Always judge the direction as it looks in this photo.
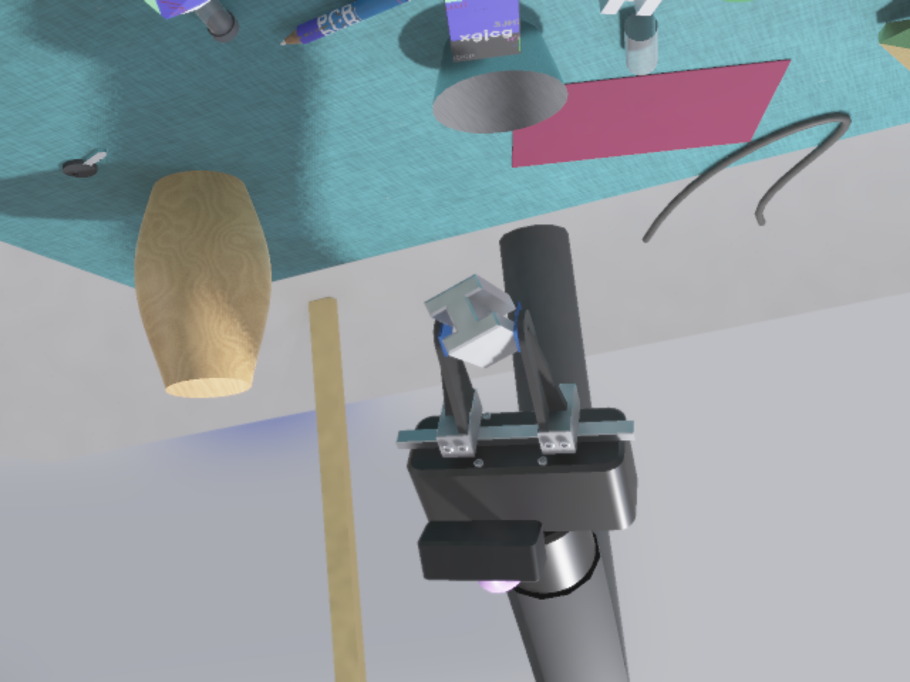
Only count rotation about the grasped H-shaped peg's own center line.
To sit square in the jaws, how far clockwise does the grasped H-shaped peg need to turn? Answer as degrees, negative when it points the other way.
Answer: +24

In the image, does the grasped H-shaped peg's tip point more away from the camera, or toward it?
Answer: toward
